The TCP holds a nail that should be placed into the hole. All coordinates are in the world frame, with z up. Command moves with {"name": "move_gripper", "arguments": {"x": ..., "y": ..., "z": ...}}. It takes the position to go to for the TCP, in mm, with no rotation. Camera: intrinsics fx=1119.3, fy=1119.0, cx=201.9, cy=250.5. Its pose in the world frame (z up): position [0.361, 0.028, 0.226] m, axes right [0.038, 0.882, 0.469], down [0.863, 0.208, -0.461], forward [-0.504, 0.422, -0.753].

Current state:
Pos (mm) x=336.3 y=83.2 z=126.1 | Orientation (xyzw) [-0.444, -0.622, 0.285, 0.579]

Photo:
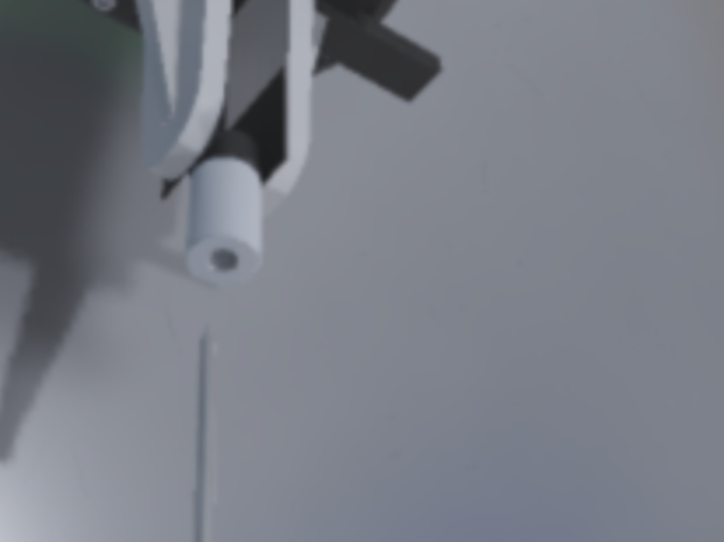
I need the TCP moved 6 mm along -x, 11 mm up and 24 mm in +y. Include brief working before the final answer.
Now at x=336.3 y=83.2 z=126.1
Move by x=-6.0 y=24.0 z=11.0
x: 336.3 - 6.0 = 330.3
y: 83.2 + 24.0 = 107.2
z: 126.1 + 11.0 = 137.1
Answer: {"name": "move_gripper", "arguments": {"x": 330.3, "y": 107.2, "z": 137.1}}
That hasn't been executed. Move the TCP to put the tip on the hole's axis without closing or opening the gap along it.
{"name": "move_gripper", "arguments": {"x": 340.5, "y": 93.1, "z": 111.0}}
